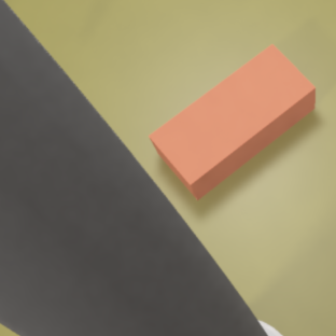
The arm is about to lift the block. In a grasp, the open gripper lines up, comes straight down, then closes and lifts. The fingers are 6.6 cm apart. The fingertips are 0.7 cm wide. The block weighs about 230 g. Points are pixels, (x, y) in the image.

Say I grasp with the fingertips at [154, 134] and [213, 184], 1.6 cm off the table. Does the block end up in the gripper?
Yes.
